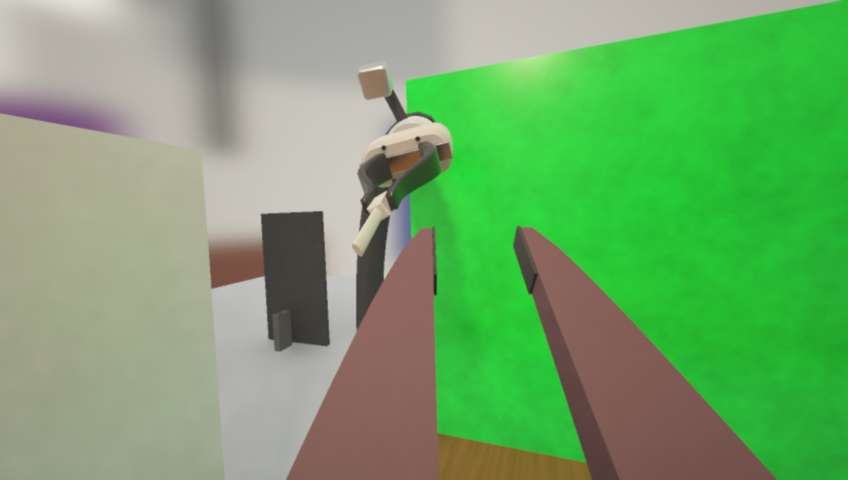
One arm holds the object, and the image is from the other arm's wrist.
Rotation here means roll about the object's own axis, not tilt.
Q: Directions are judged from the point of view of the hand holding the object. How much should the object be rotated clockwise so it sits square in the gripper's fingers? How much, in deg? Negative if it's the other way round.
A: -16

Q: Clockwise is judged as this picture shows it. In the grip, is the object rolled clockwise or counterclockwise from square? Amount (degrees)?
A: 16° counterclockwise
